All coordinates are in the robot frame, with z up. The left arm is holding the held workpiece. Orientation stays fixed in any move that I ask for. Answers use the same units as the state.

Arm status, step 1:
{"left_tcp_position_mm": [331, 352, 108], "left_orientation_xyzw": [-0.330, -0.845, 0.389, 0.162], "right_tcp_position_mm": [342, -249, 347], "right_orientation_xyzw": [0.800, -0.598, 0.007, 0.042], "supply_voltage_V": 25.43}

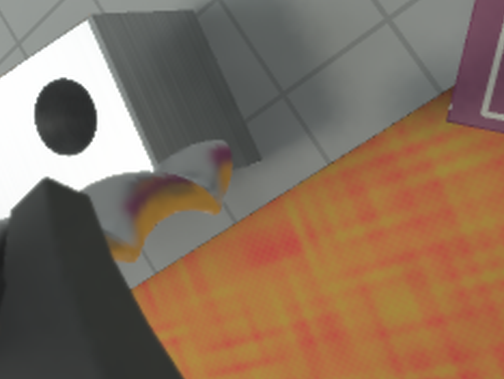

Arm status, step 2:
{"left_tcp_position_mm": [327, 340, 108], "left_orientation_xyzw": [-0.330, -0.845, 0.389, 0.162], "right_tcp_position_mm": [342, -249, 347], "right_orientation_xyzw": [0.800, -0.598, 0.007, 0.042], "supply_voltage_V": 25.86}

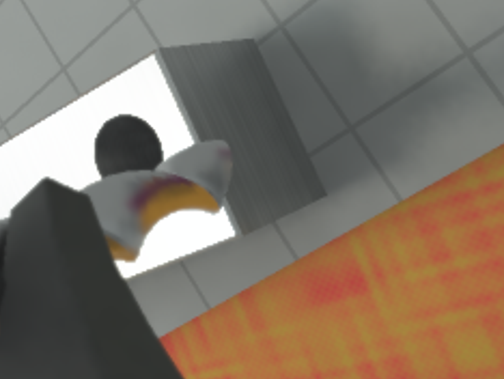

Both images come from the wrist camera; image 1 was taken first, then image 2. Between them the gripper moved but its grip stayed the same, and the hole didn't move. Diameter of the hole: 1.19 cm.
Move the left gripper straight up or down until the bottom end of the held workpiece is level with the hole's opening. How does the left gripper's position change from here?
[0, 0, 0]
